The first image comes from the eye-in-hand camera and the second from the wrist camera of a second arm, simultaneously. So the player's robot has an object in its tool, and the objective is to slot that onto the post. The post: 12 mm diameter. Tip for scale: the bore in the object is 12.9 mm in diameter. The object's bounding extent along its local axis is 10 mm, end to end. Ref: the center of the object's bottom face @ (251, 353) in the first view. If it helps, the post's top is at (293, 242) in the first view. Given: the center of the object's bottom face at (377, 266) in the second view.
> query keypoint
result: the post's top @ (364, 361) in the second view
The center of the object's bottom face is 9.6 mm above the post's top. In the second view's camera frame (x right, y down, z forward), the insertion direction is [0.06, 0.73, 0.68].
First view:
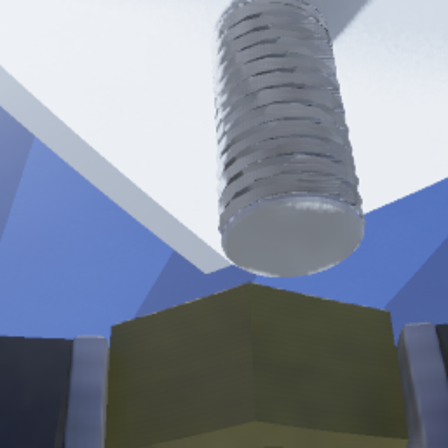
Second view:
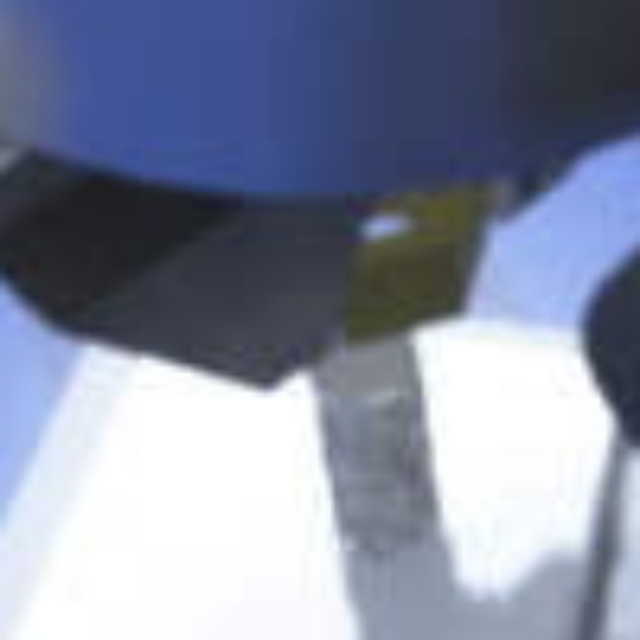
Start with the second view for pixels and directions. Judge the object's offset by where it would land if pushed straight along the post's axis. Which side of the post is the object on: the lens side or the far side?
the far side
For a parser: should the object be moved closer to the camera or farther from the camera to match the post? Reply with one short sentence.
It should be moved closer to the camera.
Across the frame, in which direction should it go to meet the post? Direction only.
left
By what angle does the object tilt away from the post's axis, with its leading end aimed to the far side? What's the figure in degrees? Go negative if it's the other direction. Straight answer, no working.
-1
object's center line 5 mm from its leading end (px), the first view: (253, 413)
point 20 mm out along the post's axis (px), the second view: (341, 212)
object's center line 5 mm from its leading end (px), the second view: (373, 227)
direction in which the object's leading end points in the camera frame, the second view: [0.06, 0.74, 0.67]
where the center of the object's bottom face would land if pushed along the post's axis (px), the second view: (387, 335)
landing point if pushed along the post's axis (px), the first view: (245, 249)
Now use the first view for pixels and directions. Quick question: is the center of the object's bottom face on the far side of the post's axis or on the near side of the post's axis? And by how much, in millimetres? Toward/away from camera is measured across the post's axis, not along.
0.5 mm to the far side
